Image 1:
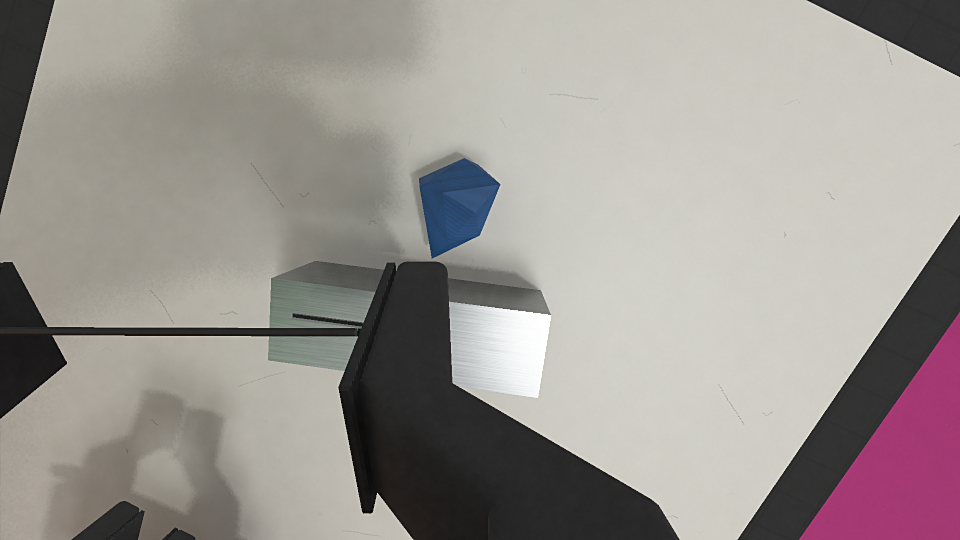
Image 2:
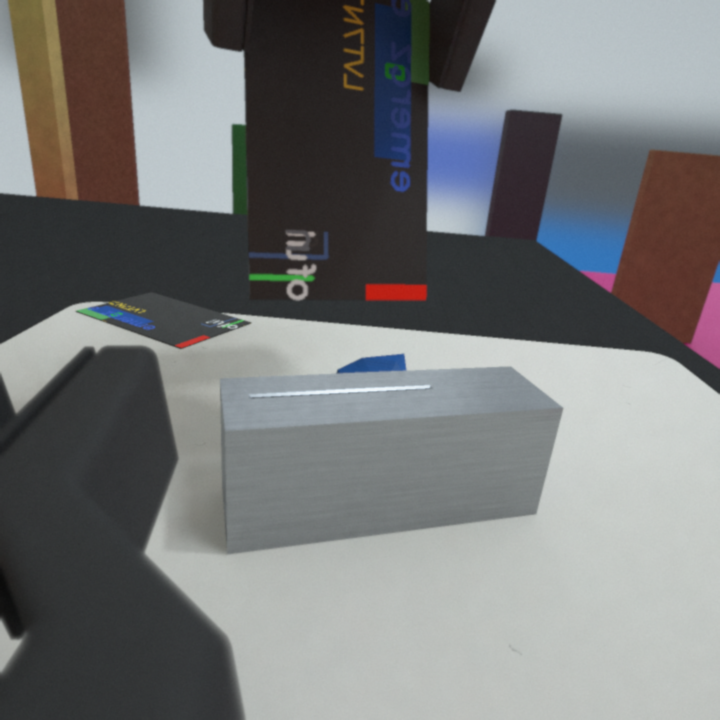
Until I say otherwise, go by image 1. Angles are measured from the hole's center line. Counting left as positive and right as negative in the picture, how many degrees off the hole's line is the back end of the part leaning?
-2°
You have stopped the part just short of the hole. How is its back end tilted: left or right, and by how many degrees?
Right, 2°
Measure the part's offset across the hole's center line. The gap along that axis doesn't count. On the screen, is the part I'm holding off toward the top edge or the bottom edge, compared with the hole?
top
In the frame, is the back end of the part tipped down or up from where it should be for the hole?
up
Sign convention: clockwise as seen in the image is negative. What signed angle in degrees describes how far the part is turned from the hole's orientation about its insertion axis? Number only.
7
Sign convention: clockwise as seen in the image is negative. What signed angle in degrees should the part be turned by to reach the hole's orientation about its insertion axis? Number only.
-7
